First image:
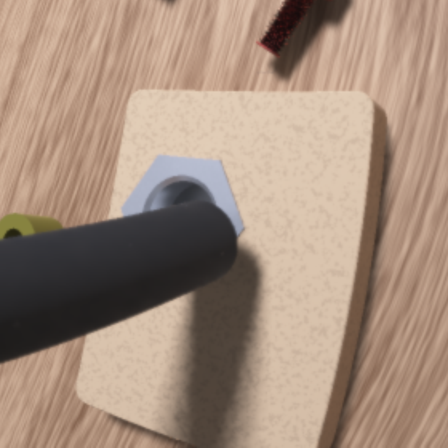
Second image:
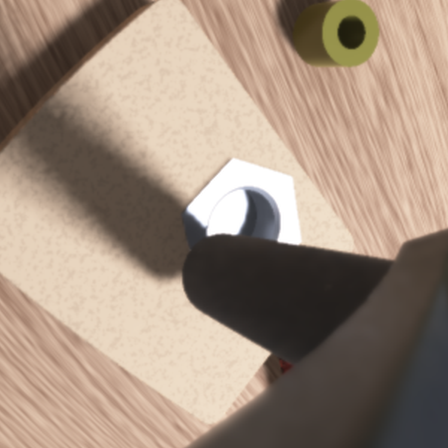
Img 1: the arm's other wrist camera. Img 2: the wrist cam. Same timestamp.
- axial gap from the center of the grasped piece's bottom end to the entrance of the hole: 16.4 mm
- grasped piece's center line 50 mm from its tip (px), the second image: (300, 302)

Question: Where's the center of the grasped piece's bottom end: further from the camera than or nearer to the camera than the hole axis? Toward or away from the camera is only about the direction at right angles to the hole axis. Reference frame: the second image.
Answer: nearer

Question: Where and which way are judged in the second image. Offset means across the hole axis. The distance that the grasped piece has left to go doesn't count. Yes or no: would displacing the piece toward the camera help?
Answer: No
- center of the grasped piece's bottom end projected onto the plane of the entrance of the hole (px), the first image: (225, 241)
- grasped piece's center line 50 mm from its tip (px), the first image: (75, 281)
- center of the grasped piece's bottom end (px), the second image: (221, 274)

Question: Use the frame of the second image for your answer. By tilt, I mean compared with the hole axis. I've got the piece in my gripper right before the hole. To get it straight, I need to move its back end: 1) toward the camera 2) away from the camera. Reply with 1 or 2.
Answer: 2

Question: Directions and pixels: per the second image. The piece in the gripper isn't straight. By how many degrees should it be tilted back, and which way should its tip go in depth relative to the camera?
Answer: 10°, tip toward the camera

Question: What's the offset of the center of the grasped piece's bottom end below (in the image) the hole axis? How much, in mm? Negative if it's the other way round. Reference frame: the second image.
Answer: 15.6

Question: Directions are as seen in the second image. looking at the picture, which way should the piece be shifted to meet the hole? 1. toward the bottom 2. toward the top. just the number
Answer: 2
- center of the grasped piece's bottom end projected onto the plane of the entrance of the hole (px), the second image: (199, 261)
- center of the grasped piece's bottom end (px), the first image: (199, 242)
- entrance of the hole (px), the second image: (245, 228)

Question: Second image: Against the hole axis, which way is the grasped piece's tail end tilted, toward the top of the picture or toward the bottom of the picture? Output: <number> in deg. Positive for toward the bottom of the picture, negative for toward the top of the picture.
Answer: -5
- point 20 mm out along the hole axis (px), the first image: (143, 216)
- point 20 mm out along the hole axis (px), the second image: (276, 242)
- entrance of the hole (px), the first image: (178, 218)

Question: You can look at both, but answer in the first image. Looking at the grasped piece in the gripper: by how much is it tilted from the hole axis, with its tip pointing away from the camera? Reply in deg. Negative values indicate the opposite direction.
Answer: -4

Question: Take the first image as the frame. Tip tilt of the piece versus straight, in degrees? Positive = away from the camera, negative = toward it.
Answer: -4°
